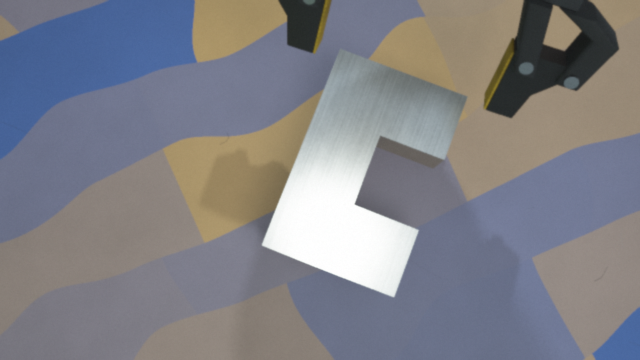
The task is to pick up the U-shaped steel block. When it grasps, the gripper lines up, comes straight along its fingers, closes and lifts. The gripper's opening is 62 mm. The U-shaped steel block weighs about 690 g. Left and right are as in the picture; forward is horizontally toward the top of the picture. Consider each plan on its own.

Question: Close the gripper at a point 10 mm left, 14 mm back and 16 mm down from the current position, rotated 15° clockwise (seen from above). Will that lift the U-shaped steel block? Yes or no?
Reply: No

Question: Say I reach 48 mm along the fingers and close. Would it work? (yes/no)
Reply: yes

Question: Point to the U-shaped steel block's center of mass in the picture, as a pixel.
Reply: (357, 171)

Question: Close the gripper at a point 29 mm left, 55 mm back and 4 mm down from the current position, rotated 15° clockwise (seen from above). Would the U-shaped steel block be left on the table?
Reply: Yes

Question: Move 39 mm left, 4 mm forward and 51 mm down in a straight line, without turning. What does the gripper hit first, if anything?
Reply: The U-shaped steel block
